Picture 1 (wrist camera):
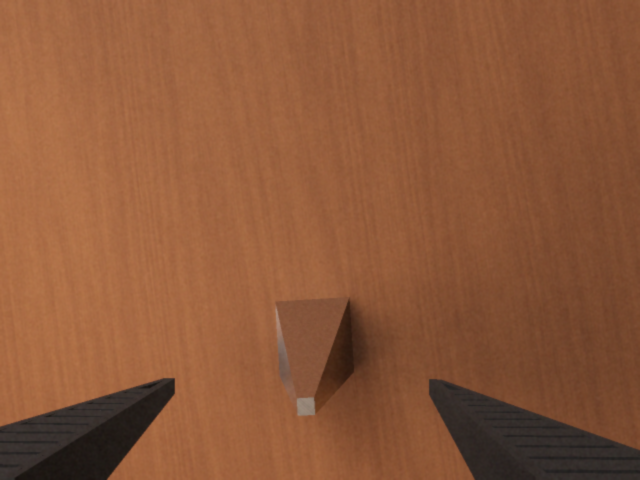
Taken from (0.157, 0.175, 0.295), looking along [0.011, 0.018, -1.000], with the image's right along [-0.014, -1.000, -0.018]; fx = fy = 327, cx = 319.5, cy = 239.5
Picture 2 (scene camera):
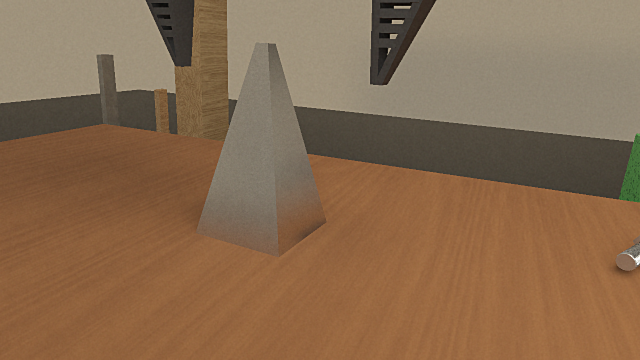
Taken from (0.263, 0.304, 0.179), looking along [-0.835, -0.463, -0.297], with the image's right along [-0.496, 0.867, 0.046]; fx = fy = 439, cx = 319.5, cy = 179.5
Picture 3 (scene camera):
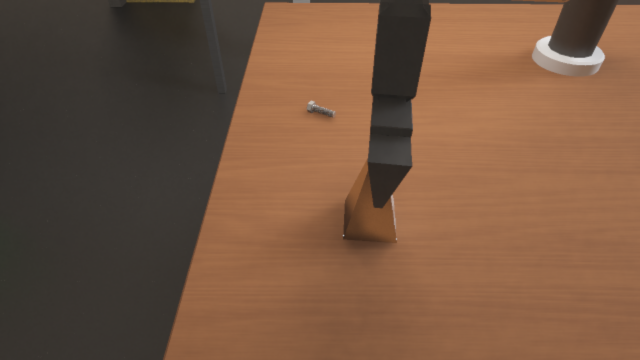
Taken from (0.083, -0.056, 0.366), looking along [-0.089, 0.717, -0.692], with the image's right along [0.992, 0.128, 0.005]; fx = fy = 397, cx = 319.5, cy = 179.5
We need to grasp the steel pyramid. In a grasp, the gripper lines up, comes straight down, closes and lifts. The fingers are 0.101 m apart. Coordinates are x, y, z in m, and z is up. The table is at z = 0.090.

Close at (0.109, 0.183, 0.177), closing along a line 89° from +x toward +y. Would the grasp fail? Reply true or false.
true
